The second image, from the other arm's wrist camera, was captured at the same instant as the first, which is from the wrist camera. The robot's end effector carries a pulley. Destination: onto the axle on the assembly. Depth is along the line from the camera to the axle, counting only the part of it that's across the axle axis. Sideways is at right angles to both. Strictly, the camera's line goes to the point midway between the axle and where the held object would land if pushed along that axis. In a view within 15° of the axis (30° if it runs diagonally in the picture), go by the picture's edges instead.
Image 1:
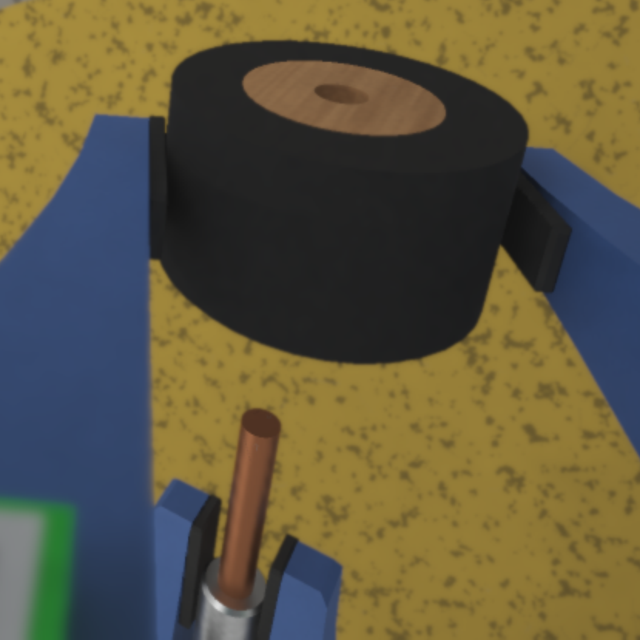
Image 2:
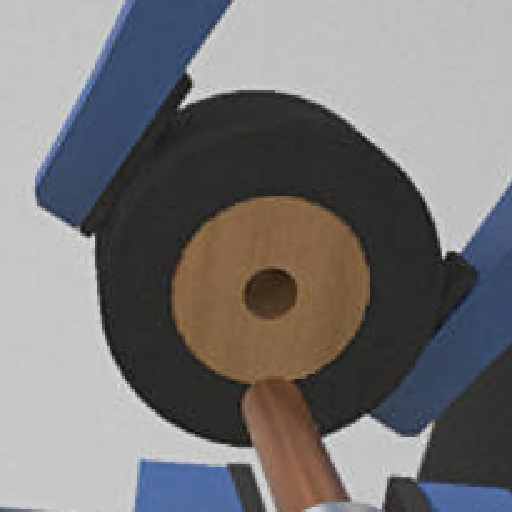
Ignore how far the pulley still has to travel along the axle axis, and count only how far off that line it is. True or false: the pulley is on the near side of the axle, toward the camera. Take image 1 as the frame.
True
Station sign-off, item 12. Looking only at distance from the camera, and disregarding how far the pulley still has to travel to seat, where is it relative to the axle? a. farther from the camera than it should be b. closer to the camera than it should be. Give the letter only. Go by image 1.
b
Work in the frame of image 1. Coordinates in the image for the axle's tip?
(261, 422)
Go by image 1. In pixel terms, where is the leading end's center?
(312, 262)
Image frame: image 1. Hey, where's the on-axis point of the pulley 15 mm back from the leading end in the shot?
(333, 143)
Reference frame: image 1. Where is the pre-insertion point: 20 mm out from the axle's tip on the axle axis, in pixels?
(281, 293)
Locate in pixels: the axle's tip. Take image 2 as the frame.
(272, 405)
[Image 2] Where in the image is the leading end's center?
(270, 293)
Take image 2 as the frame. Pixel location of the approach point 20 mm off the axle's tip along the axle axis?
(242, 333)
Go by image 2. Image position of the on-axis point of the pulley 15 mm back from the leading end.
(251, 256)
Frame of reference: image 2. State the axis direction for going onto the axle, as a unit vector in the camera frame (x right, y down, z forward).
[-0.04, 0.38, -0.93]
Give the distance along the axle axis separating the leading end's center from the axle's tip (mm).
26.9
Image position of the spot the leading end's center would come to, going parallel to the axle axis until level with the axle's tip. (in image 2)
(316, 383)
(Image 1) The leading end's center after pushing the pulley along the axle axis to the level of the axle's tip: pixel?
(280, 445)
